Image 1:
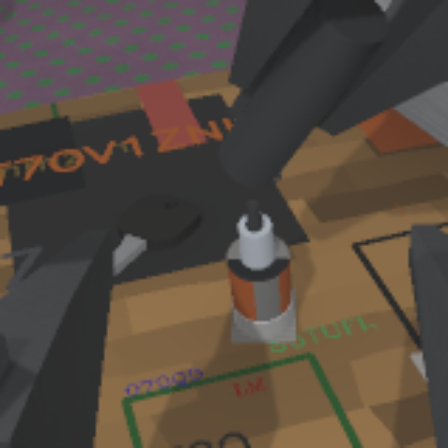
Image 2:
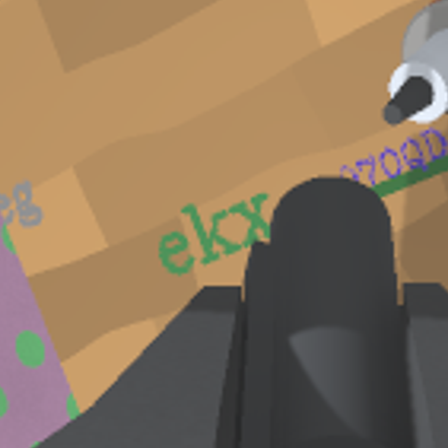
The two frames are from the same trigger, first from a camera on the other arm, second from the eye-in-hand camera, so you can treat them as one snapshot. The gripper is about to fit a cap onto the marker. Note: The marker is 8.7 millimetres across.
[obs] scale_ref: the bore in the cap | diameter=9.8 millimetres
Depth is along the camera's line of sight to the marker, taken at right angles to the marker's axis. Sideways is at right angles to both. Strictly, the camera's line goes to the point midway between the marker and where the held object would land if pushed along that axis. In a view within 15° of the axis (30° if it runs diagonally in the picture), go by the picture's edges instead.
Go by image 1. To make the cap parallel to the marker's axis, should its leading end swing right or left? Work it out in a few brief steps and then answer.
Leading end at (248,160)
30 mm back along its center line: (310,74)
If it were straight, that would be at (237,49)
The difference has a component of 70.1 px right
At about 5.39 px/mm, that's 70.1 / 5.39 = 13.0 mm
Its tail end leans asin(13.0 / 30) = 26° that way, so its leading end points left
So: right

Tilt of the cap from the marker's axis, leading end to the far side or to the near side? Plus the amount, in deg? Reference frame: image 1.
11° to the far side

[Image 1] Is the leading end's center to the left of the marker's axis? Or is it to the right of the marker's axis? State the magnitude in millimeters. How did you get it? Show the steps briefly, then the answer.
Leading end at (248,160), marker at (252,203)
Gap along the axis ≈ 20.2 mm
Pushed straight on, it lands at (254,222)
Its miss has a component of 0.2 px right
Scale that way ≈ 4.37 px/mm
Offset = 0.2 / 4.37 = 0.0 mm
So: 0.0 mm

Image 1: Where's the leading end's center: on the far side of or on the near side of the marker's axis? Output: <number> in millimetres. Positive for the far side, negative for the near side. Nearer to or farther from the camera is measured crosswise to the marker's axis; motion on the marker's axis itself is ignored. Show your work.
Image 1: leading end at (248,160), marker at (252,203)
Image 2: leading end at (330,229), marker at (392,115)
Let g be the gap along the axis, d the offset away from image 1's camera, and s the offset to the right in image 1
s ≈ 0.1 mm
In image 1 it looks 9.0 mm out along the axis: 0.66 g + 0.75 d = 9.0
In image 2 it looks 13.3 mm out along the axis: 0.55 g - 0.38 d - 0.74 s = 13.3
Solving: g = 20.3 mm, d = -5.8 mm
So: -5.8
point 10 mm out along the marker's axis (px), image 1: (249,174)
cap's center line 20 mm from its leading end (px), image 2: (333,325)
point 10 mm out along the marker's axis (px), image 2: (355,146)
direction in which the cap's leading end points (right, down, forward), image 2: [-0.02, -0.55, 0.84]
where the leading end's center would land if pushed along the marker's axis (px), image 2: (406,159)
